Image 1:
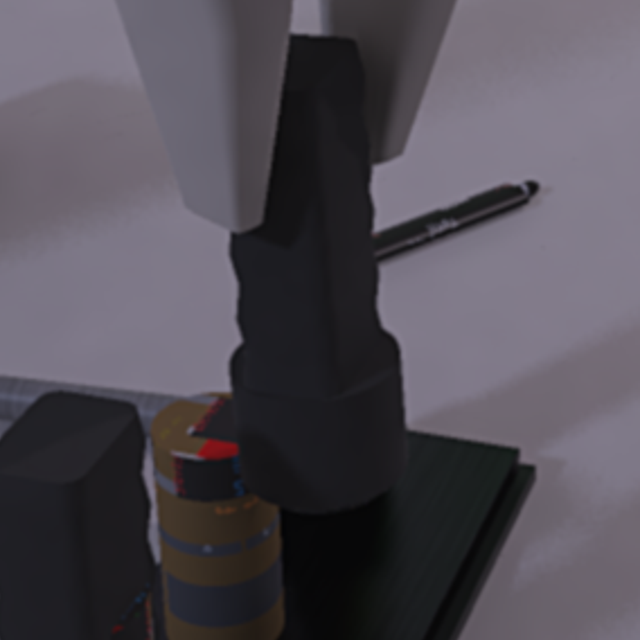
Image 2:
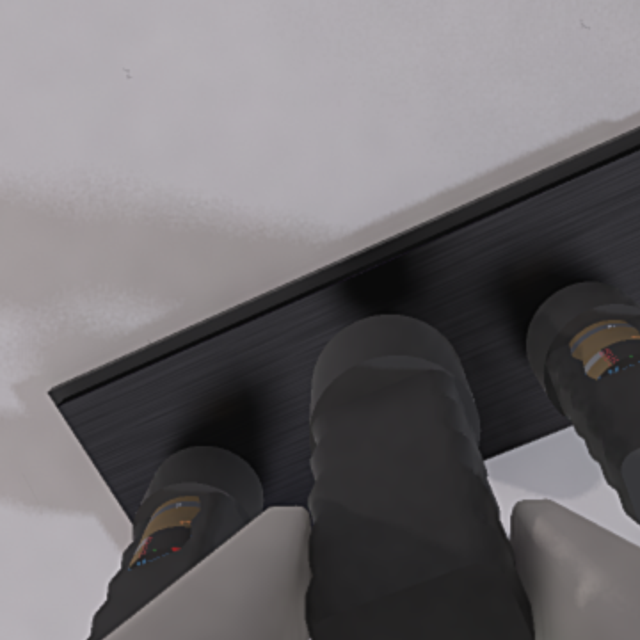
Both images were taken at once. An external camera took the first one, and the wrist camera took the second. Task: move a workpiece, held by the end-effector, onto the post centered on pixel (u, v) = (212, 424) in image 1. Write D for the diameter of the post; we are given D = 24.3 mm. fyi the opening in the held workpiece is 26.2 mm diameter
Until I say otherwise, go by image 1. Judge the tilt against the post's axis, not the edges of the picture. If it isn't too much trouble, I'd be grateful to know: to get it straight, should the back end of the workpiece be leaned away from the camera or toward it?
Toward

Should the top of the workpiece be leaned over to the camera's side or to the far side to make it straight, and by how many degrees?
To the camera's side, 2 degrees.

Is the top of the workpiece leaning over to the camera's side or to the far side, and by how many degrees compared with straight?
To the far side, 2 degrees.

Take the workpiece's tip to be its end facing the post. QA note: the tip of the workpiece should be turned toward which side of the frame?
Left

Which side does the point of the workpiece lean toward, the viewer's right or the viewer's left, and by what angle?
The viewer's right, 3°

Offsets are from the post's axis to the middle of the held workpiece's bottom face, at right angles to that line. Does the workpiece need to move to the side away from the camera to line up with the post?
Yes

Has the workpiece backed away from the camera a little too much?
No

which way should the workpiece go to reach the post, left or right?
left
